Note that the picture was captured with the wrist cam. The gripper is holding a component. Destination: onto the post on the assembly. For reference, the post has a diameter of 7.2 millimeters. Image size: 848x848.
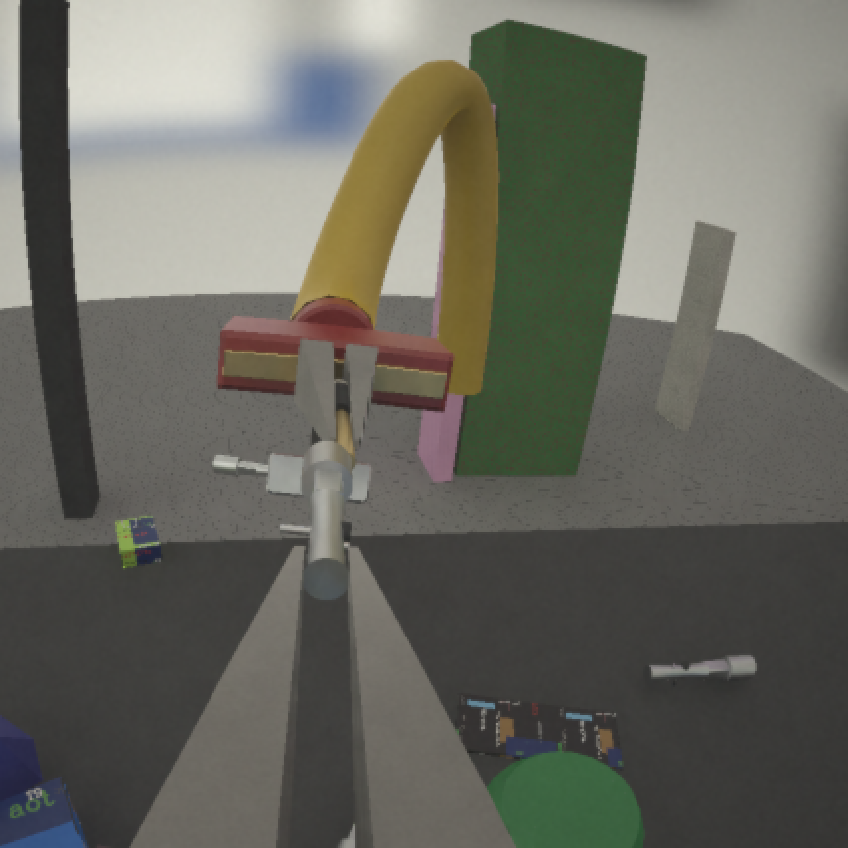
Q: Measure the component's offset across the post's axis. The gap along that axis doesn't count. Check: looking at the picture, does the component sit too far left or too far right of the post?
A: Too far left
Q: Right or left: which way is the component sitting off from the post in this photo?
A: left
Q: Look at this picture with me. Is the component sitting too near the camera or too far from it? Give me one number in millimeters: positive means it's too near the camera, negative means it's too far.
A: +1.8 mm
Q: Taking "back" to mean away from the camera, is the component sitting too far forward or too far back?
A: too far forward
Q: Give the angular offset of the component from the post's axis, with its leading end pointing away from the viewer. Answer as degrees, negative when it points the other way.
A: 2
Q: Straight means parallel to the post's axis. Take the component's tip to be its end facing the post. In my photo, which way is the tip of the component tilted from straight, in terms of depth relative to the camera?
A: Away from the camera
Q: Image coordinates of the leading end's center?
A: [326, 463]
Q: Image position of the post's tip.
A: [345, 462]
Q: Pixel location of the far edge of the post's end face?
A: [346, 471]
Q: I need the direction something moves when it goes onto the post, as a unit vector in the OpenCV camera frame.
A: [-0.02, -0.47, 0.88]
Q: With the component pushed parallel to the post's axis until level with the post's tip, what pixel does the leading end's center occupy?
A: [326, 458]
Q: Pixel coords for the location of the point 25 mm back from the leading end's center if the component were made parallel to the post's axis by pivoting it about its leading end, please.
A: [328, 492]
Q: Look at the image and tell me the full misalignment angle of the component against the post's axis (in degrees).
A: 2°
